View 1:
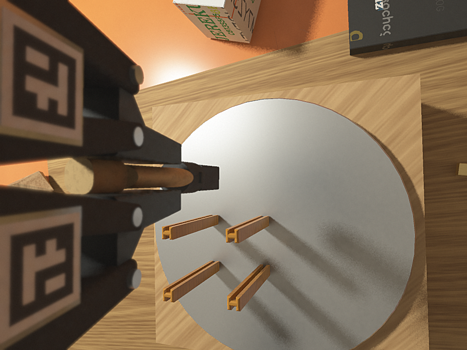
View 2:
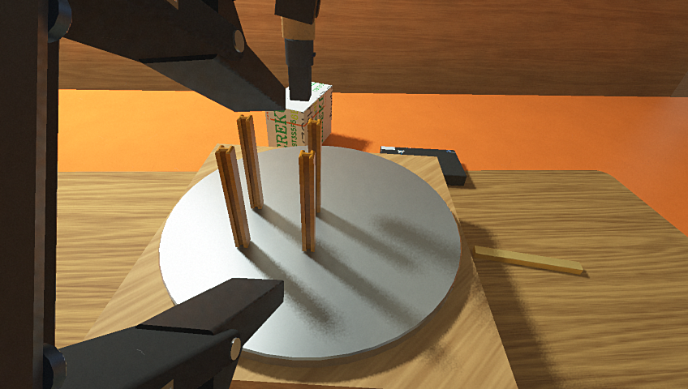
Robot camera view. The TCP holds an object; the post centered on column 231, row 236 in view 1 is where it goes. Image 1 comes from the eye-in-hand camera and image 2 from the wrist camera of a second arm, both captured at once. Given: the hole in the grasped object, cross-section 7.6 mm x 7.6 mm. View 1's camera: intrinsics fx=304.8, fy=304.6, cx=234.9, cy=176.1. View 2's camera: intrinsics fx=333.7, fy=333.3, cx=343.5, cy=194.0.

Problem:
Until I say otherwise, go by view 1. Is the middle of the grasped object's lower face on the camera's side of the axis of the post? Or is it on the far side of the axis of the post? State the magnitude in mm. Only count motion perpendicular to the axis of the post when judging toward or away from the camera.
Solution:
5.7 mm to the far side
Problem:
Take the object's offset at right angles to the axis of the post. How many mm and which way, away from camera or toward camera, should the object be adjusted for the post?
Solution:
5.7 mm toward the camera.
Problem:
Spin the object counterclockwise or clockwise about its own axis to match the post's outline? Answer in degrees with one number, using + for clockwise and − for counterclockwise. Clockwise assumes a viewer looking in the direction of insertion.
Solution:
-2
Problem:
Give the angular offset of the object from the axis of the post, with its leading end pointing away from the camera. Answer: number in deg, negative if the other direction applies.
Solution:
0
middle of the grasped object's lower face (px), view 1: [208, 177]
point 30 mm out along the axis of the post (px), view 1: [205, 248]
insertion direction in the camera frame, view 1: [0.35, 0.01, 0.94]
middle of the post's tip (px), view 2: [314, 120]
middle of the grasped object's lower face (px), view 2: [300, 97]
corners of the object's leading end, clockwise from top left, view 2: [293, 93], [311, 94], [308, 102], [289, 100]
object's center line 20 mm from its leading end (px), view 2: [299, 64]
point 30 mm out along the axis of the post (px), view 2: [314, 64]
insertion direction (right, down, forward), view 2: [-0.05, 0.79, 0.61]
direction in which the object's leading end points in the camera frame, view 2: [-0.05, 0.79, 0.61]
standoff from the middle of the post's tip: 0.6 mm
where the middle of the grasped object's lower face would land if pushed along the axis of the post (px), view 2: [300, 98]
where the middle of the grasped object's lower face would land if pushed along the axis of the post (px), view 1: [209, 177]
